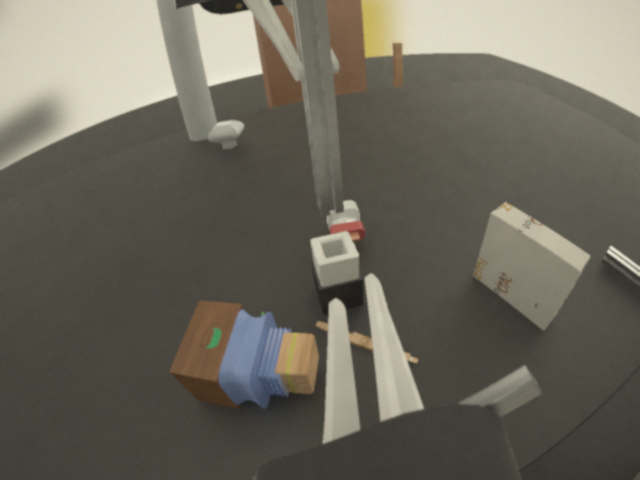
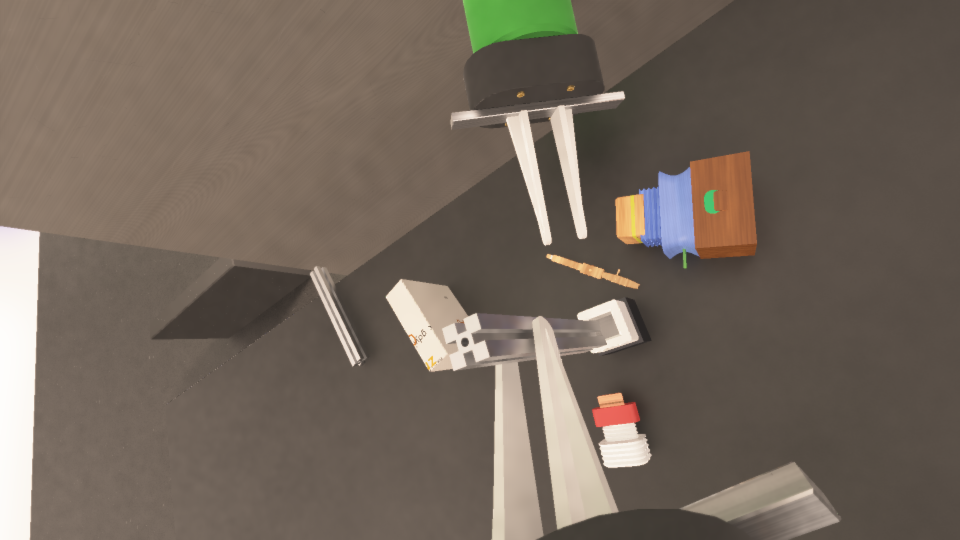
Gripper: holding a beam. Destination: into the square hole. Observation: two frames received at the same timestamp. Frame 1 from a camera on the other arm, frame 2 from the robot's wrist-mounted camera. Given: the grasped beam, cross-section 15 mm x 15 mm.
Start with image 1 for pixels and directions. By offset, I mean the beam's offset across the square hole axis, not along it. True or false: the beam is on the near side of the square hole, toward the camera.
False
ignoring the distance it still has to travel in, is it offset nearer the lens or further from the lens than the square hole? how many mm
further from the lens, 6.7 mm
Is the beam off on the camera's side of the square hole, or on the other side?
the other side
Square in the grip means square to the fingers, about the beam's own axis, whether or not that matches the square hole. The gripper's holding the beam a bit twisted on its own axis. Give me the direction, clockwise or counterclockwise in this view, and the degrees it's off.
Clockwise, 12°
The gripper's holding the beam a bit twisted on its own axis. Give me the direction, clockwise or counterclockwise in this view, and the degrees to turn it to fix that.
Counterclockwise, 12°
